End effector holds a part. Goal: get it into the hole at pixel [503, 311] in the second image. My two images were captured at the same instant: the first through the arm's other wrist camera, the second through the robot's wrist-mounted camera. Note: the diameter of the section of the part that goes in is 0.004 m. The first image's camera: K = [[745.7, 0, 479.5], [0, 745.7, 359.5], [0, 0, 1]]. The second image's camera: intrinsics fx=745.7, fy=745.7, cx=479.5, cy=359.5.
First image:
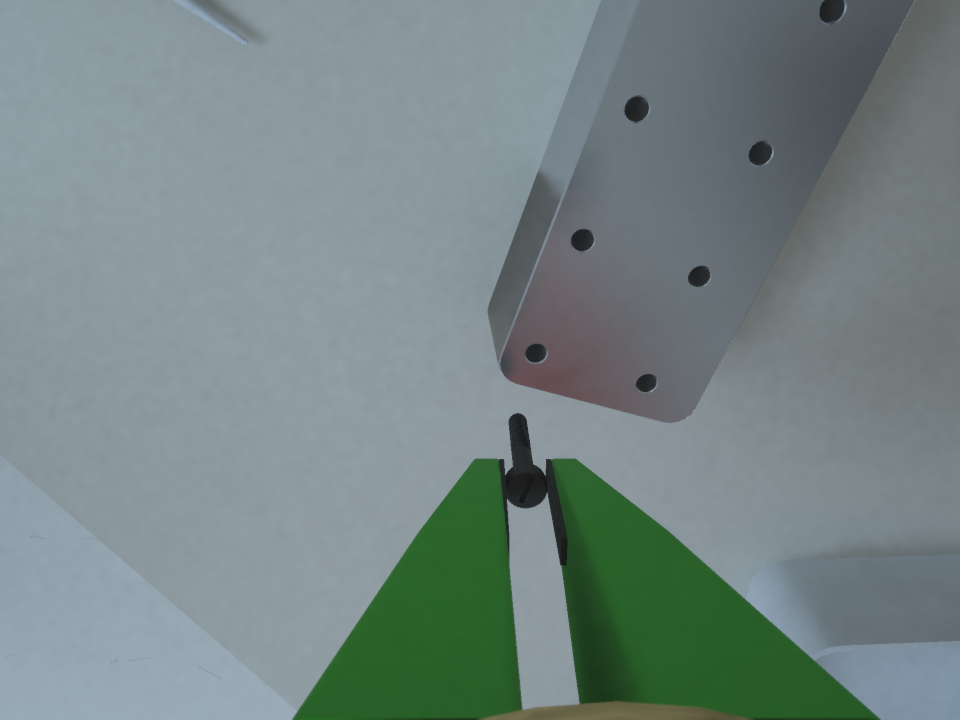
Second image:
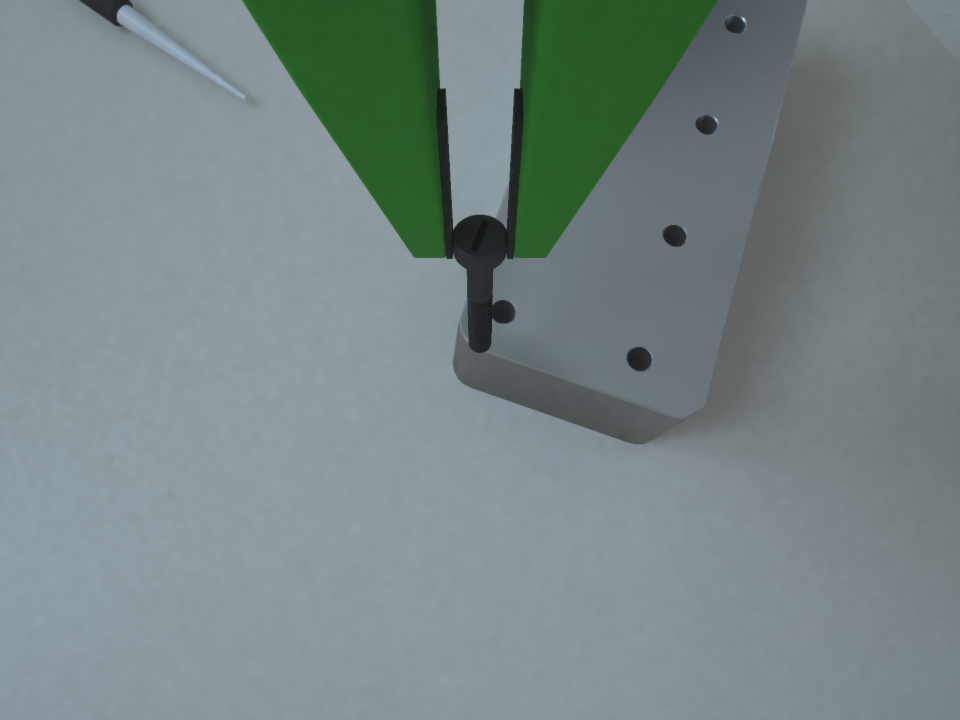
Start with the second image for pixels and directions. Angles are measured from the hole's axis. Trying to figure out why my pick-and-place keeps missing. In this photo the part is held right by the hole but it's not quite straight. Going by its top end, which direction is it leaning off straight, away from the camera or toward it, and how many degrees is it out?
Away from the camera, 8°
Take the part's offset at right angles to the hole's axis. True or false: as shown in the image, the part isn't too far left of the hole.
False
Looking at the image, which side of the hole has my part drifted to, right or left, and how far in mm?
Left, 2.5 mm
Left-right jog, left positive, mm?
-2.5 mm
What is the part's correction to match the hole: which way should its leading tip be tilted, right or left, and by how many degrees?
Left, 7 degrees
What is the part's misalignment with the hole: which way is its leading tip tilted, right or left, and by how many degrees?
Right, 7 degrees
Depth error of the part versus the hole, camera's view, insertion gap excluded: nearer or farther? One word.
nearer
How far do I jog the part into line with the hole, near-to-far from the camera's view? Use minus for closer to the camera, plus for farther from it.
+11.3 mm
